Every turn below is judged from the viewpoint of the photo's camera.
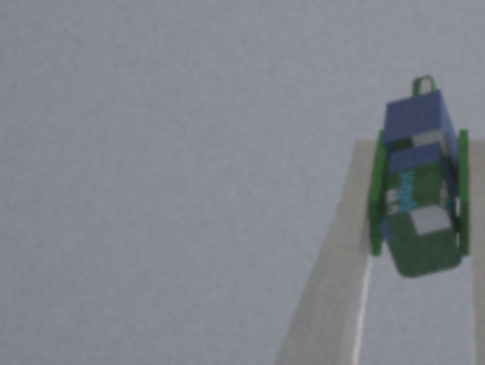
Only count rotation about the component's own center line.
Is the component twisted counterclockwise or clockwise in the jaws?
counterclockwise
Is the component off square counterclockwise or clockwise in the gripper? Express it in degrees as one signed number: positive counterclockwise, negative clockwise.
15.9
